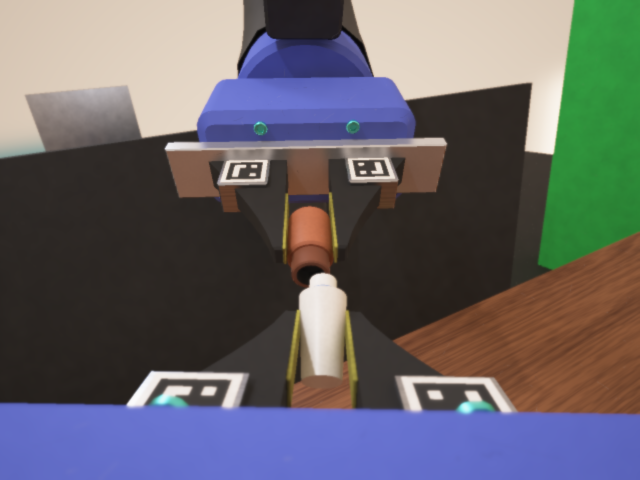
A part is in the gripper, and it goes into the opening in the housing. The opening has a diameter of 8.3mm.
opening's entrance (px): [310, 275]
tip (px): [323, 280]
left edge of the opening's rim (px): [296, 276]
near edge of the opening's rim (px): [310, 265]
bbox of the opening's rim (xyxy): [296, 265, 325, 285]
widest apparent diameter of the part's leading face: 26 px
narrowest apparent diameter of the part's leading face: 14 px
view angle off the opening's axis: 46°
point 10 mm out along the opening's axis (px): [311, 302]
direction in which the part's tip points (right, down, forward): [0.02, -0.78, 0.63]
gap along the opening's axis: 4.7 mm
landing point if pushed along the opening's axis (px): [322, 268]
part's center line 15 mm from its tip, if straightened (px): [325, 325]

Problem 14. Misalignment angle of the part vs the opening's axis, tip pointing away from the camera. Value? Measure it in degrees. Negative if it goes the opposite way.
-11

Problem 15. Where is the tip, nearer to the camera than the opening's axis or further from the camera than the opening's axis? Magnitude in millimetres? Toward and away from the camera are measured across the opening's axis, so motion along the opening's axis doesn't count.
2.6 mm nearer

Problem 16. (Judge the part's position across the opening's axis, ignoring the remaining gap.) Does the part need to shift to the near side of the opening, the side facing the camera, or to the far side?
far
